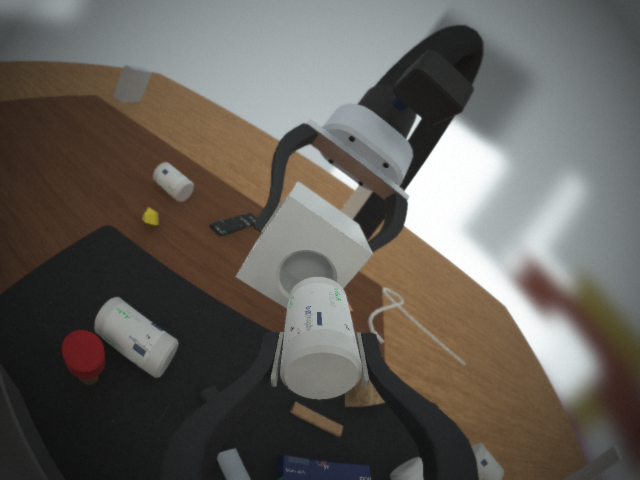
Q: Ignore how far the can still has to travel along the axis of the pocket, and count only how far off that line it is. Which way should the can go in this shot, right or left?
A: It should go left.

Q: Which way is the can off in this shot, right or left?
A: It's off to the right.

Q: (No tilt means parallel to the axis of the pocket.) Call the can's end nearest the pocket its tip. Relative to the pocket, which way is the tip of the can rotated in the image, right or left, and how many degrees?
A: Left, 2 degrees

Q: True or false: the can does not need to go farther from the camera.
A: True

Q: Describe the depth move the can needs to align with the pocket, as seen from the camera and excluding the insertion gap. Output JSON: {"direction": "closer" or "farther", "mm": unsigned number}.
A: {"direction": "closer", "mm": 3.6}

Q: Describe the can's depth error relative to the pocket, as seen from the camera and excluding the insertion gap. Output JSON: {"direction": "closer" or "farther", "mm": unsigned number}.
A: {"direction": "farther", "mm": 3.6}
